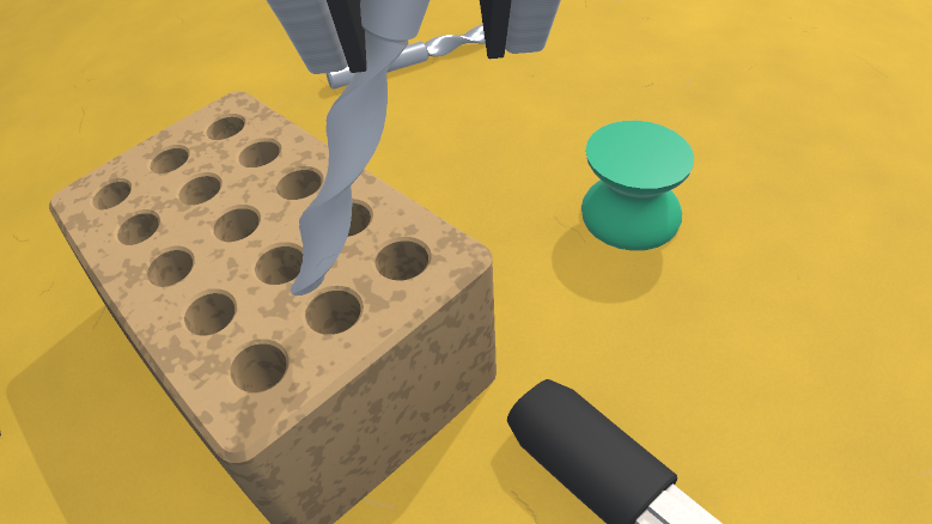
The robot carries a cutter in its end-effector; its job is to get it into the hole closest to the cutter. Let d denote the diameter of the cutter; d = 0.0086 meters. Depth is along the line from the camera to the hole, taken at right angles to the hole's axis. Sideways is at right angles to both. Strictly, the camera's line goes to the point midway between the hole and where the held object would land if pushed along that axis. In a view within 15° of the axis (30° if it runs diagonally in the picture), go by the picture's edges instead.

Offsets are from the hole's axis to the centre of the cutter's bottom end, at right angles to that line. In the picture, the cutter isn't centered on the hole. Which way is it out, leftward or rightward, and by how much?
Leftward, 2.8 mm
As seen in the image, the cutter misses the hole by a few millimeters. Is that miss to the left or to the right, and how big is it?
To the left, 2.8 mm
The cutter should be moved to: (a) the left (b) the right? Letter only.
b
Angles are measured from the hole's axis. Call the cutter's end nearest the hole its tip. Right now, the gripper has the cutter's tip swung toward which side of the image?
Left
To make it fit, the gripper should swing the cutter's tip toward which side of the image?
Right
